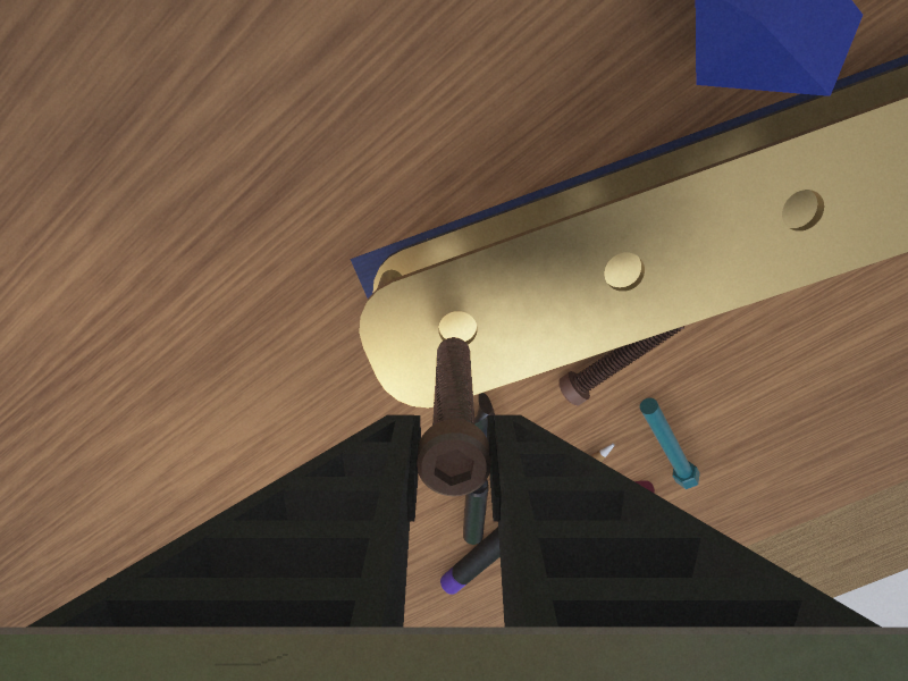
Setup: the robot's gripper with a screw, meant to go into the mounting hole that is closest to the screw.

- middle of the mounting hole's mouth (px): (457, 329)
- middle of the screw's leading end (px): (453, 352)
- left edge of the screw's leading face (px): (437, 352)
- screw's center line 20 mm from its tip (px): (453, 405)
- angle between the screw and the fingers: 5°
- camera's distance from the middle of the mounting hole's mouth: 12.3 cm
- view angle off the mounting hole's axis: 21°
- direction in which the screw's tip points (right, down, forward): [0.00, -0.38, 0.93]
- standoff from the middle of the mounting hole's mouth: 7.5 mm
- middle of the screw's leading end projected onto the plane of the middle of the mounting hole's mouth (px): (453, 336)

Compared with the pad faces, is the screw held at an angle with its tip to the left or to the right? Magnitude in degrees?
0°

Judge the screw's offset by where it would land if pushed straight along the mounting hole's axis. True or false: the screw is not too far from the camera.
False

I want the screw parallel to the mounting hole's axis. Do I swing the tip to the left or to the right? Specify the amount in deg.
0°
